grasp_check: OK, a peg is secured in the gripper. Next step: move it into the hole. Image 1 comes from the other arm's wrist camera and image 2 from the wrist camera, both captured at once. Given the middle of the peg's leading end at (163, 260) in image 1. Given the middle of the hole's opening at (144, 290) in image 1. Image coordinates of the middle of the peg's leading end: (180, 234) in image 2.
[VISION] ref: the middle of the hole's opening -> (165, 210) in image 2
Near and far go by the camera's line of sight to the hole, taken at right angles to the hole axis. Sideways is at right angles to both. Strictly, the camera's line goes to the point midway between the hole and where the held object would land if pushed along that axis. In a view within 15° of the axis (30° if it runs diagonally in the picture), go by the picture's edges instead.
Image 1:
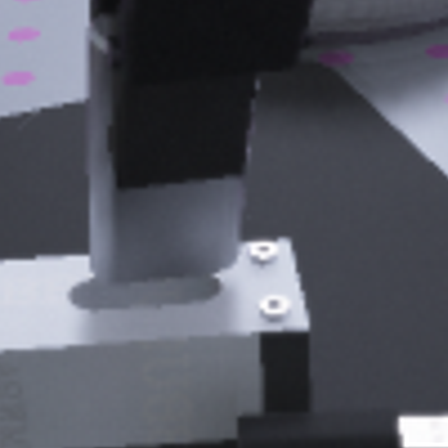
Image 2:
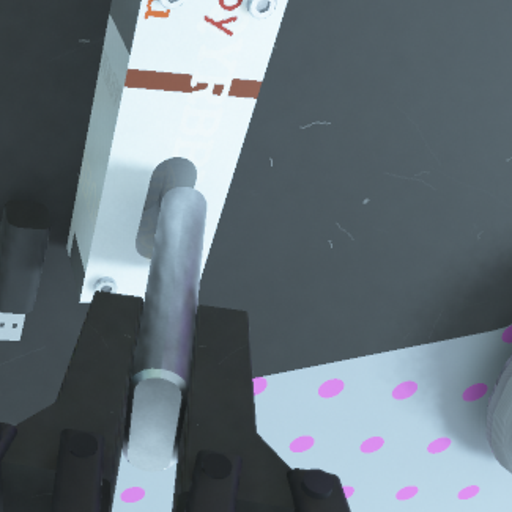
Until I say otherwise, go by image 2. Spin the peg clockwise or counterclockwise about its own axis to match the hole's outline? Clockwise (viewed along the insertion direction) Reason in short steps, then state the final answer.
Across its leading end, its midline runs from (162, 232) to (197, 236)
Matched to the hole, that would run from (162, 230) to (197, 238)
So it's rolled about 7° counterclockwise
Answer: Clockwise

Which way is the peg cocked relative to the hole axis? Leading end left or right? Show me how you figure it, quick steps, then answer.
Leading end at (180, 234)
50 mm back along its center line: (158, 390)
If it were straight, that would be at (244, 387)
The difference has a component of 80.0 px left
At about 5.34 px/mm, that's 80.0 / 5.34 = 15.0 mm
Its tail end leans asin(15.0 / 50) = 17° that way, so its leading end points right
Answer: Right

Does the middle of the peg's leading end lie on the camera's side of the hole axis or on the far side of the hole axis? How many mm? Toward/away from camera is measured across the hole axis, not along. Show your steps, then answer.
Image 2: leading end at (180, 234), hole at (165, 210)
Image 1: leading end at (163, 260), hole at (144, 290)
Let g be the gap along the axis, d the offset away from image 2's camera, and s the offset to the right in image 2
s ≈ 1.0 mm
In image 2 it looks 6.5 mm out along the axis: 0.6 g + 0.8 d = 6.5
In image 1 it looks 3.9 mm across the axis (right is positive): 0.85 d - 0.53 s = 3.9
Solving: g = 3.9 mm, d = 5.2 mm
Answer: 5.2 mm to the far side
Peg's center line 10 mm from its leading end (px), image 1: (165, 225)
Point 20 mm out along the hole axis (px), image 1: (137, 196)
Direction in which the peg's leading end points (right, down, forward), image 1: [0.00, 0.65, 0.76]
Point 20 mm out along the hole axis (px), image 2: (186, 261)
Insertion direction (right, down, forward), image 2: [-0.16, -0.63, 0.76]
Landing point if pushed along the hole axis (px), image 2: (176, 224)
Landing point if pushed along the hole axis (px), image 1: (164, 278)

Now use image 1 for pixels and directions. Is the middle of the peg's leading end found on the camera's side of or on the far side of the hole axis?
Far side
